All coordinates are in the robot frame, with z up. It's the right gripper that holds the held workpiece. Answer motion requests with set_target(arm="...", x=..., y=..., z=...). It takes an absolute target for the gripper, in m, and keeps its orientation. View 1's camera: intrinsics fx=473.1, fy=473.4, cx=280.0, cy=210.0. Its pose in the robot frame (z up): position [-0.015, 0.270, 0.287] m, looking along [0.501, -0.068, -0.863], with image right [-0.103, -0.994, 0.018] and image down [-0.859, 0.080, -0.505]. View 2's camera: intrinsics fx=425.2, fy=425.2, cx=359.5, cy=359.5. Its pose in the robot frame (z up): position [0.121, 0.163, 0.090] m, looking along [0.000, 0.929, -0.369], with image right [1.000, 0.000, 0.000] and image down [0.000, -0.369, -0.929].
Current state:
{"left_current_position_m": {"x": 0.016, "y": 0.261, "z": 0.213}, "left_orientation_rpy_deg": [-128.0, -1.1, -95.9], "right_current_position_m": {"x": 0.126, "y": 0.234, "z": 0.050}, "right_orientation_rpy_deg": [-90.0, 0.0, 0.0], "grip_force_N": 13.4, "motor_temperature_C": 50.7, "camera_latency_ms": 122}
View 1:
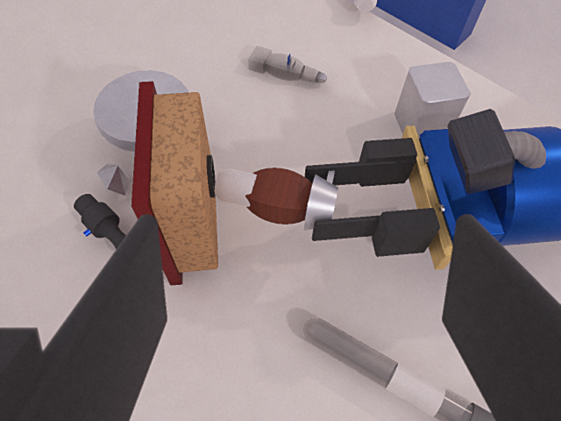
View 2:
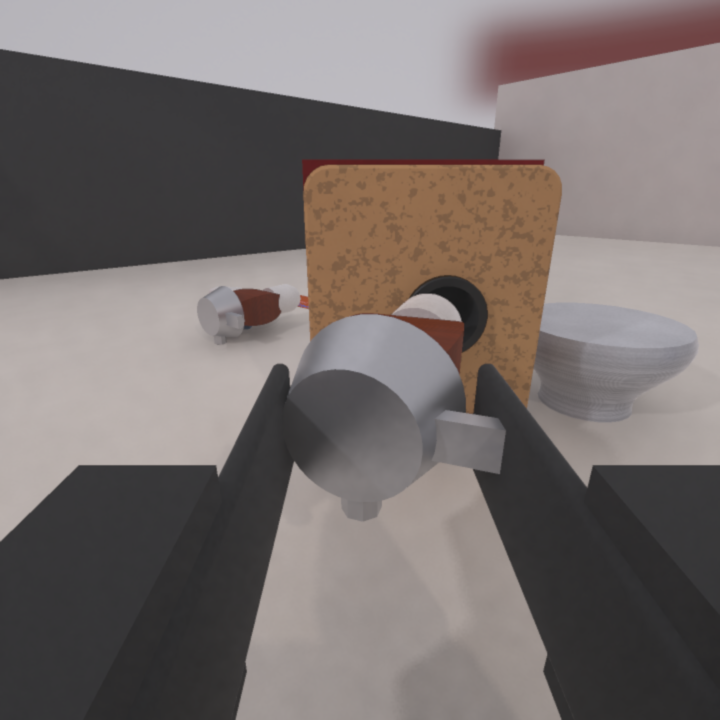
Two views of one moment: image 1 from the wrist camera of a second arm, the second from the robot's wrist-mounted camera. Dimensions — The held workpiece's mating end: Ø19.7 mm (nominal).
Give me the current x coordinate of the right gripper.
0.126
